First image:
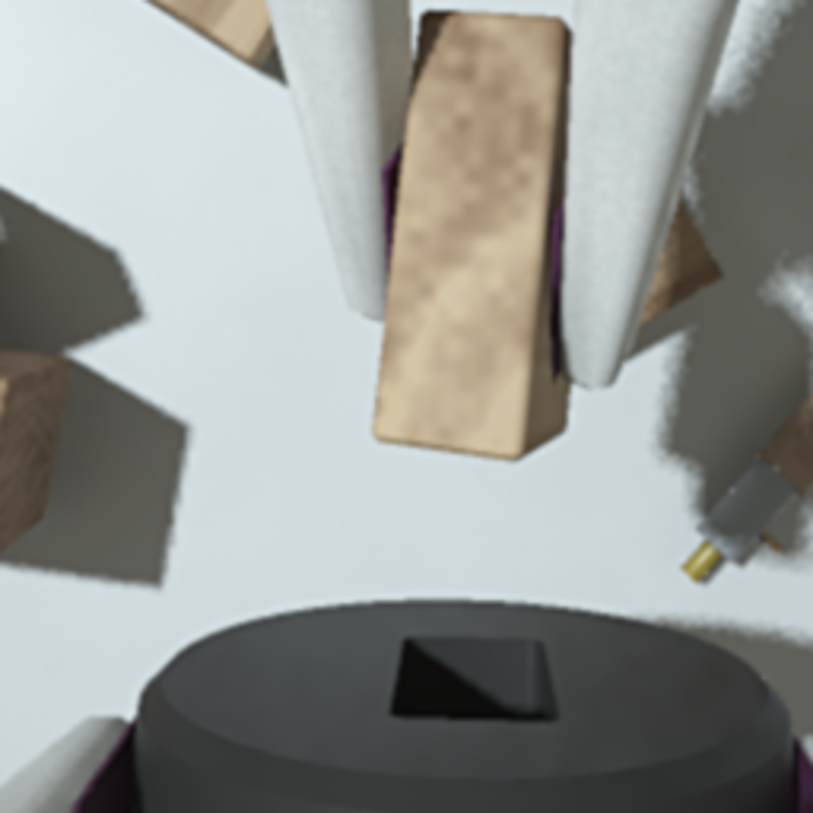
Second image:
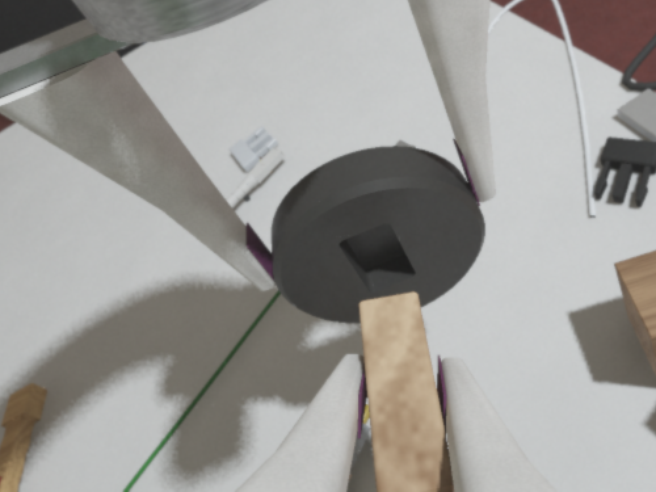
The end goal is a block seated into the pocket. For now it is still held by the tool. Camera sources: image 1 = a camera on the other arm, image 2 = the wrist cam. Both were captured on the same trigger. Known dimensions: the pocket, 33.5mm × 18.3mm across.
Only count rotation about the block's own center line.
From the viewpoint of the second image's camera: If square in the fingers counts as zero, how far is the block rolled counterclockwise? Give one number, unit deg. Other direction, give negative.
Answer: +4.8
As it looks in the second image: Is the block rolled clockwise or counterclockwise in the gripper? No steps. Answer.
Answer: counterclockwise
